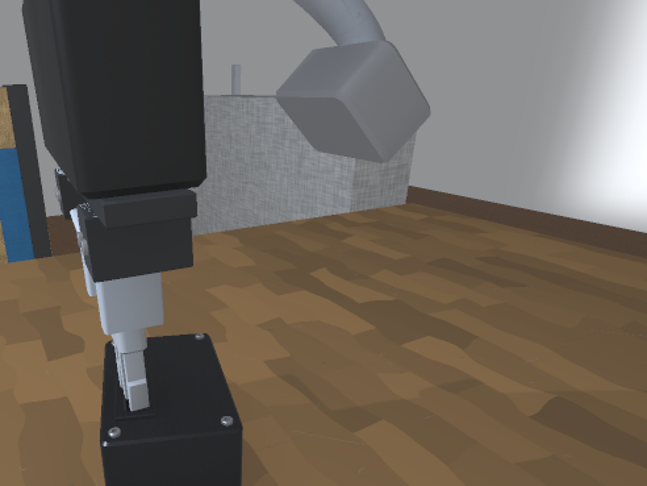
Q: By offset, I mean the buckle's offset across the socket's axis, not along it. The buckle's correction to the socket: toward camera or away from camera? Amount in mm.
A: Away from camera, 2.0 mm.

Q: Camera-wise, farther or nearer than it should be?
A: Nearer

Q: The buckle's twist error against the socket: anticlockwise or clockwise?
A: The twist error is anticlockwise.

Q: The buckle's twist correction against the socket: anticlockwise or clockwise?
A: The twist correction is clockwise.

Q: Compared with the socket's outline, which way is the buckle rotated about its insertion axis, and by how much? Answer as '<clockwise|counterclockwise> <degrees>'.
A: counterclockwise 12

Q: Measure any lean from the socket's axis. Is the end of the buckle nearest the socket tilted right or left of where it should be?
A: right

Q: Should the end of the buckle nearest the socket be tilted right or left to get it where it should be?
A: left
